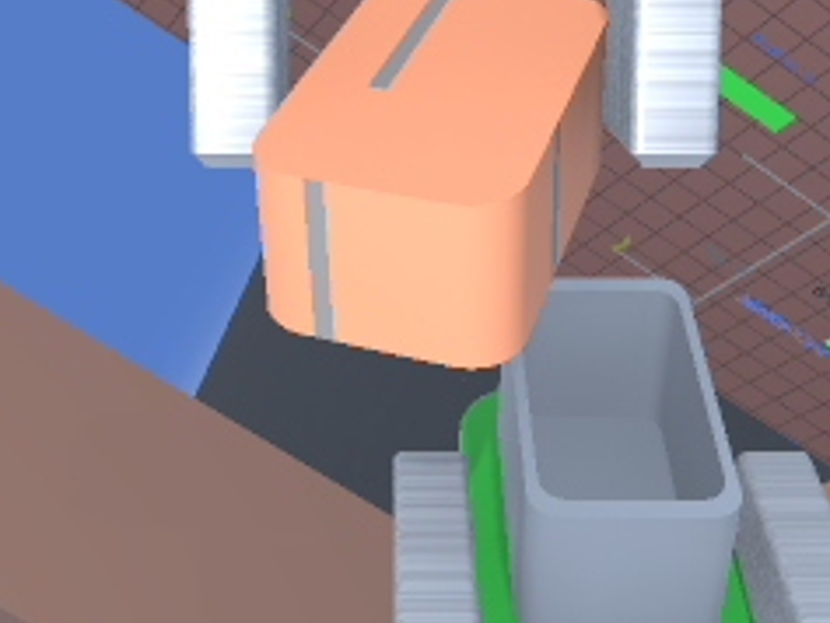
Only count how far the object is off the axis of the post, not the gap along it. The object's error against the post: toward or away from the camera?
Away
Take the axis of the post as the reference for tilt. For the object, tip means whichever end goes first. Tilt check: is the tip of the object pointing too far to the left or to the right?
right
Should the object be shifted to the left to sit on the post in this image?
No
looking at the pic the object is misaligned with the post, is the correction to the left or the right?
to the right
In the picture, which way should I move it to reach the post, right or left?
right
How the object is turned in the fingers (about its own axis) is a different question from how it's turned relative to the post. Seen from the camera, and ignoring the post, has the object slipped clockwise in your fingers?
Yes
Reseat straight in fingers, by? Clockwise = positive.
-20°
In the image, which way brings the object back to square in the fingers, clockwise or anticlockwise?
anticlockwise
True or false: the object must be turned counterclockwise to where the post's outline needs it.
True
